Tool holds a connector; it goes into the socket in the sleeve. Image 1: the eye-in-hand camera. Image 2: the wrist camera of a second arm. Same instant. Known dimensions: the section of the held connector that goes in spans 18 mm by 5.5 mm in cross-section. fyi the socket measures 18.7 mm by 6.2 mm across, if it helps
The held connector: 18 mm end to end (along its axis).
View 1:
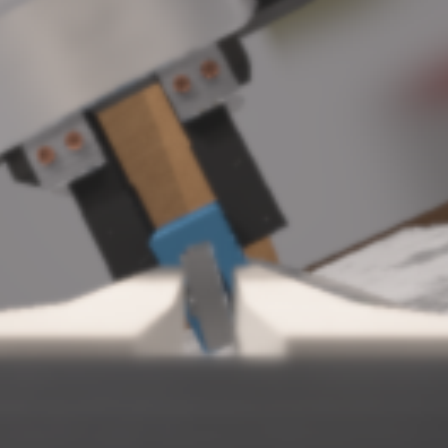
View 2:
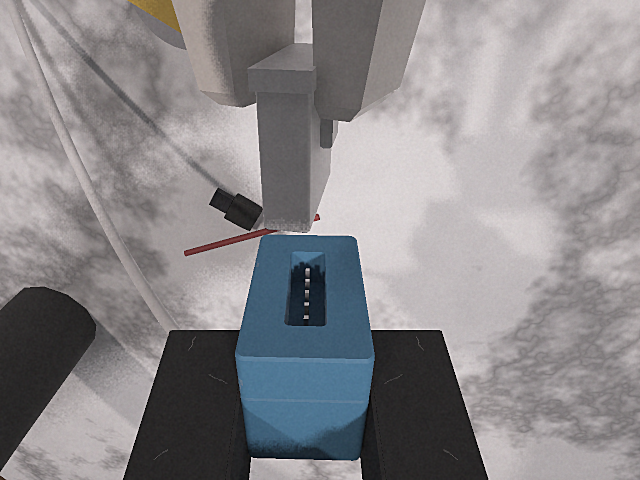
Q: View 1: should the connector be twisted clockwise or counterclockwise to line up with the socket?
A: counterclockwise
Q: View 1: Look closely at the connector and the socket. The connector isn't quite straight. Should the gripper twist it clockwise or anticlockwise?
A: anticlockwise
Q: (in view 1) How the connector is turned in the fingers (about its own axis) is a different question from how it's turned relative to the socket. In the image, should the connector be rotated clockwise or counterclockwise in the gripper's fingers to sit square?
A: clockwise
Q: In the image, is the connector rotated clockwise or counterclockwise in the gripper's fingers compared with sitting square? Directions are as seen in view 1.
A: counterclockwise
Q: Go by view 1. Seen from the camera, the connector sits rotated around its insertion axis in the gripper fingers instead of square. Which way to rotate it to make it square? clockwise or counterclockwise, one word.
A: clockwise
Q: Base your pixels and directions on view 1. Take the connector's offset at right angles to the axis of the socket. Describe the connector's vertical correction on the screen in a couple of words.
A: Move it down
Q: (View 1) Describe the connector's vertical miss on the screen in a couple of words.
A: Too far up
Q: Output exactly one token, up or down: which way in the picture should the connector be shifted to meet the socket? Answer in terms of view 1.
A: down
